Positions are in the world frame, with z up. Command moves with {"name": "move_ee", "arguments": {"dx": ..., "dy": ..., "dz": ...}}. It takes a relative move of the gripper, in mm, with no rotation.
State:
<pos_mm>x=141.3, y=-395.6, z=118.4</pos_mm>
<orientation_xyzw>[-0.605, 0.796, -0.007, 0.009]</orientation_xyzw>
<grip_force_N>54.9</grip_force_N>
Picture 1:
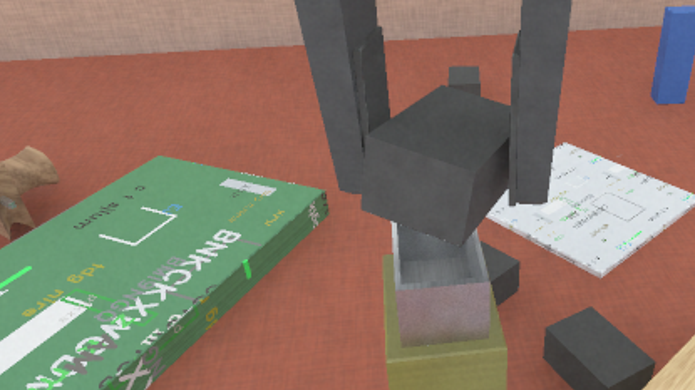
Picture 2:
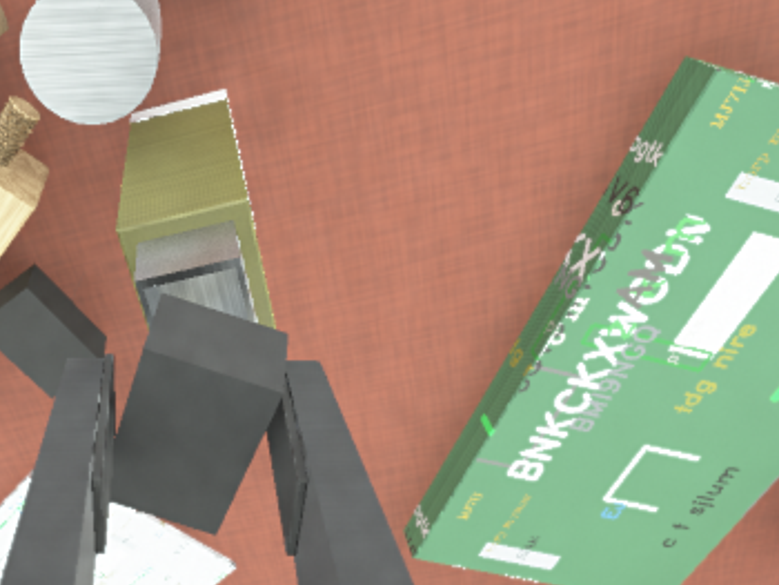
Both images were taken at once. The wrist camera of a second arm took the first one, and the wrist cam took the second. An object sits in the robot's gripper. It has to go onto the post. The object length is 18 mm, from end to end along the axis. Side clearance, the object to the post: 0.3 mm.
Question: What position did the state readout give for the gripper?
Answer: x=141.3, y=-395.6, z=118.4

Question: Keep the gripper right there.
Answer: {"name": "move_ee", "arguments": {"dx": 0.0, "dy": 0.0, "dz": 0.0}}

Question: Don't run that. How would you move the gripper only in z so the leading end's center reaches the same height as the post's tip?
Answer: {"name": "move_ee", "arguments": {"dx": 0.0, "dy": 0.0, "dz": -12.4}}
